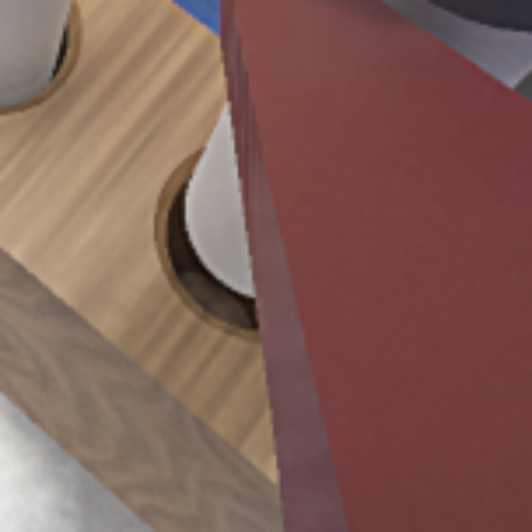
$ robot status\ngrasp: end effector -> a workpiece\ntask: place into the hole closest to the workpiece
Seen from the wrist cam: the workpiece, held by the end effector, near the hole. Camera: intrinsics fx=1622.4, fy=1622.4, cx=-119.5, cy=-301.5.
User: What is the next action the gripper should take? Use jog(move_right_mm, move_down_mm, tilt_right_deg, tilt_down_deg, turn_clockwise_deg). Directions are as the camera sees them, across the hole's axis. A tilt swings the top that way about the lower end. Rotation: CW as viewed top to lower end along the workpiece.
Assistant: jog(0.0, 0.4, 4, -5, 0)
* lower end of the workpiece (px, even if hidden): [265, 217]
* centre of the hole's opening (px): [254, 237]
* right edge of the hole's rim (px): [340, 238]
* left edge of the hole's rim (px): [168, 237]
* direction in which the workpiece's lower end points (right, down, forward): [0.05, 0.50, 0.86]
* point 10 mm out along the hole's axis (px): [272, 210]
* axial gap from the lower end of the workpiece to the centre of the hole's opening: 6.1 mm
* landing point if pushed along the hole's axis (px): [254, 234]
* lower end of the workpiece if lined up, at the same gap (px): [265, 221]
